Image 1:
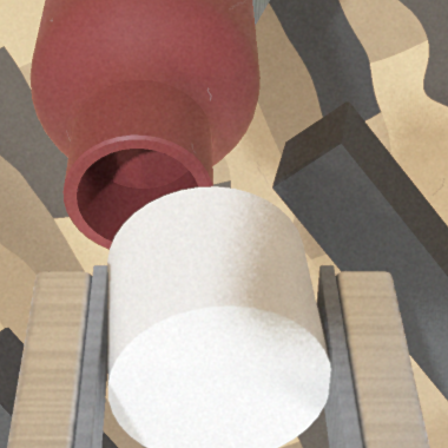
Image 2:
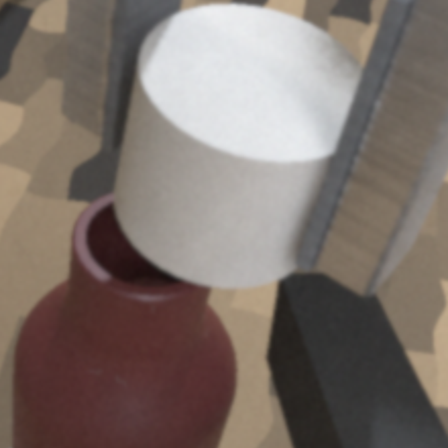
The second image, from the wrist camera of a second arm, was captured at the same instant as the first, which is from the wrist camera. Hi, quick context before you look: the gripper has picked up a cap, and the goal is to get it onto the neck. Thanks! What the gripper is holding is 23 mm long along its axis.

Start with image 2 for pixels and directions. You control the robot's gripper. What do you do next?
Tilt the cap's tail end 3° left and 2° away from the camera, pivoting on its leading end. Move the cap 8.6 mm left and 4.9 mm away from the camera. Then slide it straight on.
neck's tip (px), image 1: (138, 199)
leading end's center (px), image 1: (206, 264)
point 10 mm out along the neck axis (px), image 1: (135, 242)
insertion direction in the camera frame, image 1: [0.00, -0.56, 0.83]
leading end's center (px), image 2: (214, 207)
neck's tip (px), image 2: (146, 239)
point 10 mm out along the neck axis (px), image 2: (154, 192)
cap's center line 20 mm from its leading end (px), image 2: (250, 94)
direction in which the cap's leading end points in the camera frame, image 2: [-0.10, 0.66, 0.74]
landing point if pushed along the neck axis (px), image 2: (198, 275)
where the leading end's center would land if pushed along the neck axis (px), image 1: (204, 200)
